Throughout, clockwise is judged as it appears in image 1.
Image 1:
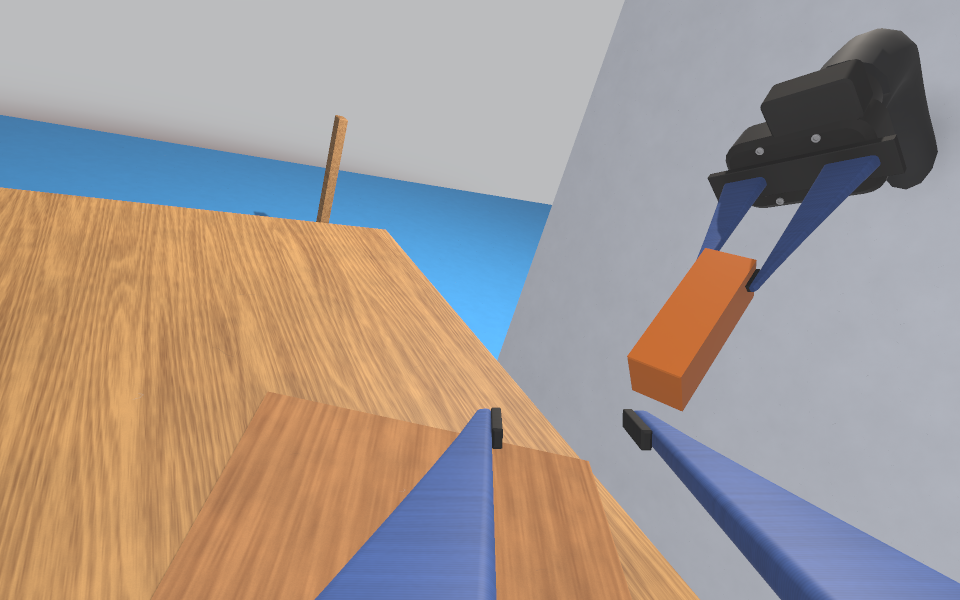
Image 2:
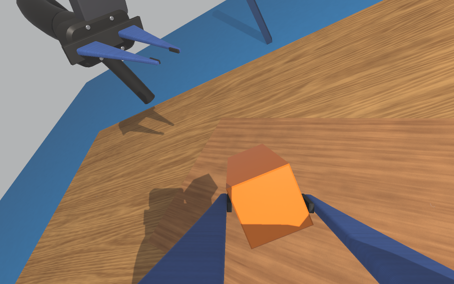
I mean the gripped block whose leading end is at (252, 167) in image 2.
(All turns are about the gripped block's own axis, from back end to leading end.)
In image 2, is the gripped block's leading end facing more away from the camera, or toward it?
away

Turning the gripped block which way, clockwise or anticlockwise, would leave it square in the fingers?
anticlockwise

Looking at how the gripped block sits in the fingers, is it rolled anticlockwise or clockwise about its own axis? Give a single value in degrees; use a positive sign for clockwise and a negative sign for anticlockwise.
+23
